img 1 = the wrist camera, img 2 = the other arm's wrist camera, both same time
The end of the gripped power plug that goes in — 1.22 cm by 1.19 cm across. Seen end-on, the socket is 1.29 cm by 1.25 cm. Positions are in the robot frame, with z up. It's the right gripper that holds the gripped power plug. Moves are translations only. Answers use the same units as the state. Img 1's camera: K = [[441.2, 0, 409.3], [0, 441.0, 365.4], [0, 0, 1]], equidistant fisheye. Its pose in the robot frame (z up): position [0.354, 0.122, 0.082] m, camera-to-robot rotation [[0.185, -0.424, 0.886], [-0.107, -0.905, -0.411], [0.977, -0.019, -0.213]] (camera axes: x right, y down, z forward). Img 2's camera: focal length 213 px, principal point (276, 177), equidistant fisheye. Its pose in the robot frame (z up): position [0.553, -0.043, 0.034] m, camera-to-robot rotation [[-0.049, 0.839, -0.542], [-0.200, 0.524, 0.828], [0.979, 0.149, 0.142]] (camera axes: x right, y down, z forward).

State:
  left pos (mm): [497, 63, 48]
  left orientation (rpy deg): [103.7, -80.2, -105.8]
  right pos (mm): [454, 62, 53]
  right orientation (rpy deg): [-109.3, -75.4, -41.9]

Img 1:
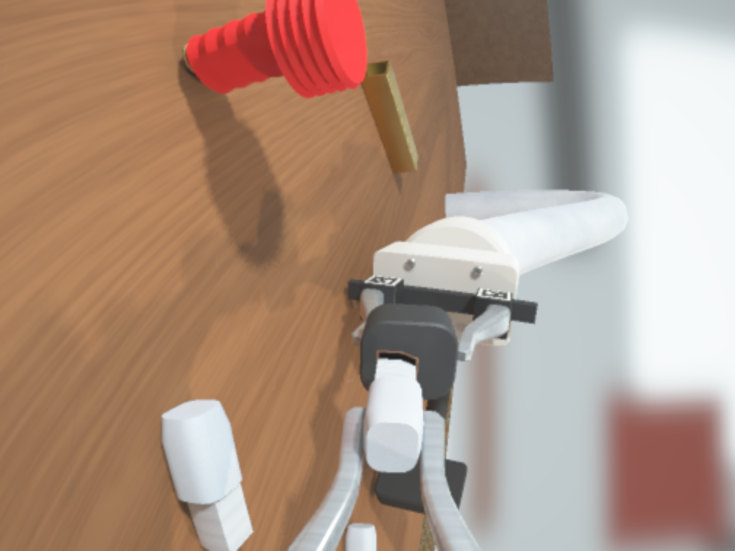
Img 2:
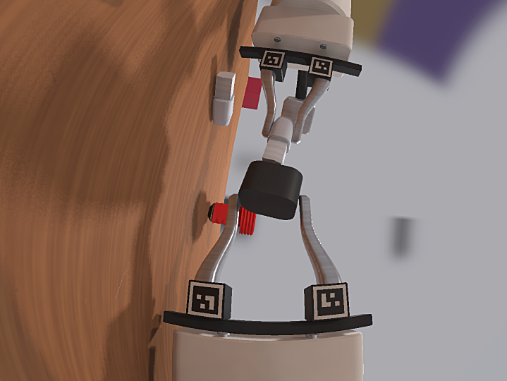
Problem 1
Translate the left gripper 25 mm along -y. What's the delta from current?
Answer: [0, -25, 0]
